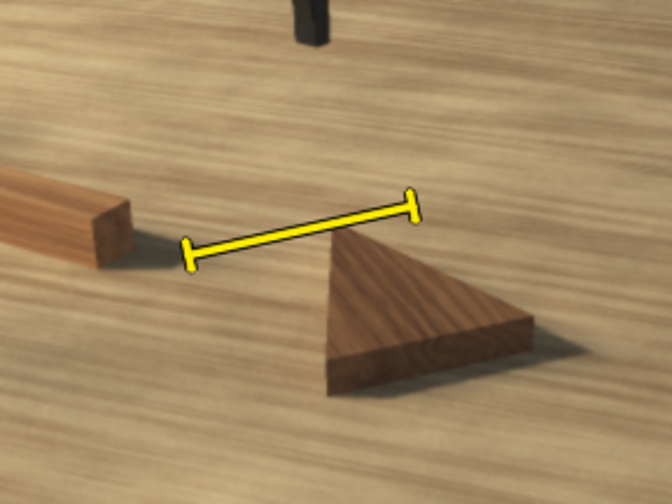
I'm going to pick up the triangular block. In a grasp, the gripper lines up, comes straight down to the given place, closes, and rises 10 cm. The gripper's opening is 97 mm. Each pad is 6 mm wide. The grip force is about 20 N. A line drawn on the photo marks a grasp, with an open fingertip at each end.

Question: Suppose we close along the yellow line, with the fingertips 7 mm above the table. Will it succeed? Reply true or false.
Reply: false
